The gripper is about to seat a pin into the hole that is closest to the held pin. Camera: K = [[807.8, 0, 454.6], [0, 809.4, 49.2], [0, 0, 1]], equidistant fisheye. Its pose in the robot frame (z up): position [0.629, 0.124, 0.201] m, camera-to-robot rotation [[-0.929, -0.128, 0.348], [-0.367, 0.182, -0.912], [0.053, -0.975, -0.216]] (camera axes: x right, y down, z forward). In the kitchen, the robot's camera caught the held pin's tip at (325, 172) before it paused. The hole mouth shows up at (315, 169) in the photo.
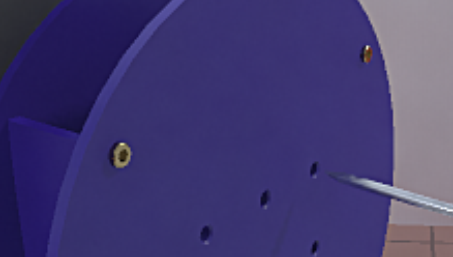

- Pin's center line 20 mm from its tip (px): (403, 196)
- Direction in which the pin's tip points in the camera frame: [-0.96, -0.26, 0.13]
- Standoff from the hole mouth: 4.7 mm
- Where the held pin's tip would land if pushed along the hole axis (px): (308, 168)

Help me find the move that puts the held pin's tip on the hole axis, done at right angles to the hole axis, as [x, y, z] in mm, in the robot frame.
[0.0, -3.1, -1.4]

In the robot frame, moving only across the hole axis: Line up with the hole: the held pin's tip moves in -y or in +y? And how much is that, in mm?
3.1 mm -y

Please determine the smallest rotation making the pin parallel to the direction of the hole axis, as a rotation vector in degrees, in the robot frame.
[0, 10, -11]

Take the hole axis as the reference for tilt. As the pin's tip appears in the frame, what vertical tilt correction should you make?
Tip tilted down

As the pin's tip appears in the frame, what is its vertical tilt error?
Tip tilted up

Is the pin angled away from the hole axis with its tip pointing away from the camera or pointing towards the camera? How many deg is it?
14° towards

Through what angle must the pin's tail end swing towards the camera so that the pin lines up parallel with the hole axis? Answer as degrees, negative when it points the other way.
14

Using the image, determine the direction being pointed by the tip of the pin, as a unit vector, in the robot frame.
[0.97, 0.18, 0.17]

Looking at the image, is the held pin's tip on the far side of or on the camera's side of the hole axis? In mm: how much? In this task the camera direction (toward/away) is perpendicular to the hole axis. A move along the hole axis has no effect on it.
3.4 mm to the camera's side

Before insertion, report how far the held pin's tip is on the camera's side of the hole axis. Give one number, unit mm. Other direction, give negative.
3.4
